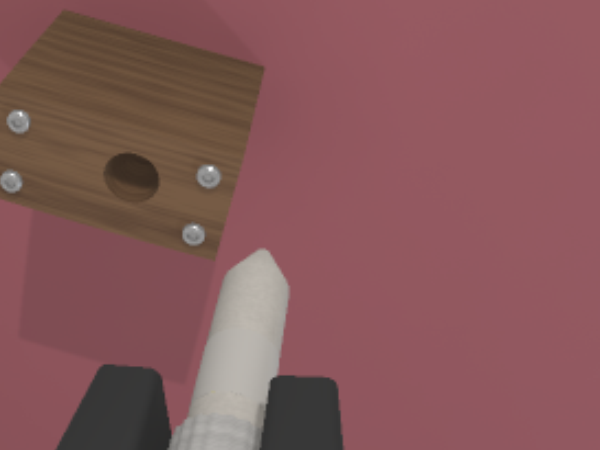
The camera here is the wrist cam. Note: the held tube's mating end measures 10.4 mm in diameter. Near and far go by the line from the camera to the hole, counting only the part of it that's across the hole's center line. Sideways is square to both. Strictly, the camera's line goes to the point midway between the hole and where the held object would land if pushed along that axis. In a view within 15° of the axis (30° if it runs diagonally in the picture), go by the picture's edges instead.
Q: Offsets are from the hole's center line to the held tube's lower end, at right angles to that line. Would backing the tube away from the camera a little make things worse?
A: No
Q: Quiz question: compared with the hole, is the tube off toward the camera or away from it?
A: Toward it
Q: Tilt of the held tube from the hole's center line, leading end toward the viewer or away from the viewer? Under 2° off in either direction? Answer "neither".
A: neither
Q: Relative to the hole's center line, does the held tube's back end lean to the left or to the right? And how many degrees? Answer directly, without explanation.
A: 2.0° left
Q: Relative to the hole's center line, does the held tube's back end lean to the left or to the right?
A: left
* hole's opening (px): [131, 178]
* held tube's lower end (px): [262, 255]
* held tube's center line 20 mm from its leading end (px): [246, 333]
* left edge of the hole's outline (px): [104, 169]
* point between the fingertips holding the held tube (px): [222, 439]
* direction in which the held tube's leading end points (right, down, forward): [0.00, -0.41, 0.91]
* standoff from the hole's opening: 27.4 mm
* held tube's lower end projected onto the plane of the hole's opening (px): [276, 170]
